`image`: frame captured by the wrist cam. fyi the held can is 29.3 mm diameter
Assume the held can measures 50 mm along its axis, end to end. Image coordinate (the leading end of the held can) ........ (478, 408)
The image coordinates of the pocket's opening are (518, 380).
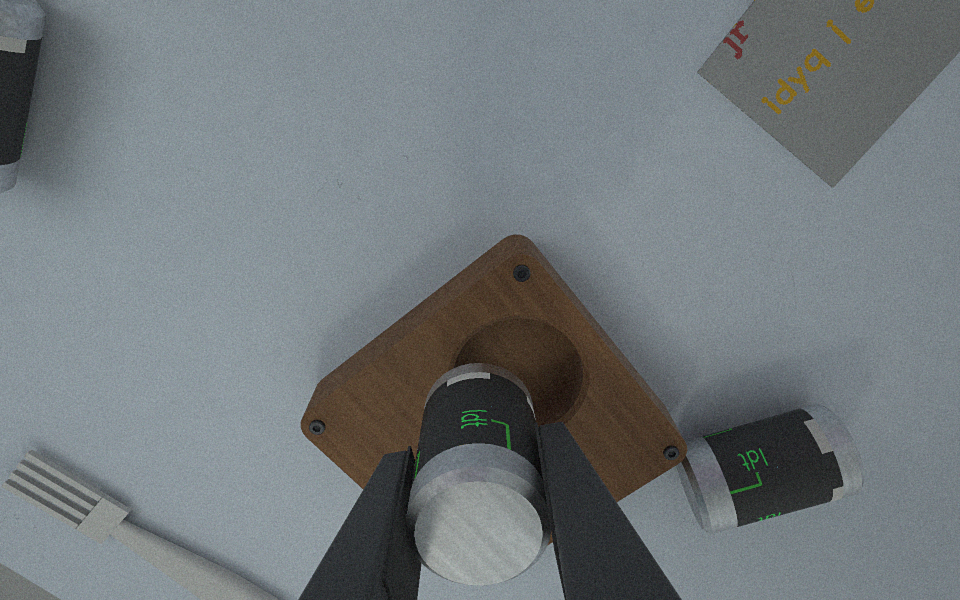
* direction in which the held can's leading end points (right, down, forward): [0.00, -0.34, 0.94]
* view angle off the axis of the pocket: 30°

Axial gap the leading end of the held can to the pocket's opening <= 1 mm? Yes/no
no
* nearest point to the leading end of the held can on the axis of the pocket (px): (522, 405)
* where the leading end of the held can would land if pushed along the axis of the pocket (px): (478, 383)
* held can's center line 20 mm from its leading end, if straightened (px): (480, 452)

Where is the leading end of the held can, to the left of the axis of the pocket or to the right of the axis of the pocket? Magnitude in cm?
1.18 cm left

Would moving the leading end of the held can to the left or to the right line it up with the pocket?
right

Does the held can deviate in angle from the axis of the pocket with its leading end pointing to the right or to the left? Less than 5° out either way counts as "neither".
neither

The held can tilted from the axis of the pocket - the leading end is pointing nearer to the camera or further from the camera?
further

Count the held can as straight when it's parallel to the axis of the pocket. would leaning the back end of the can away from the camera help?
yes
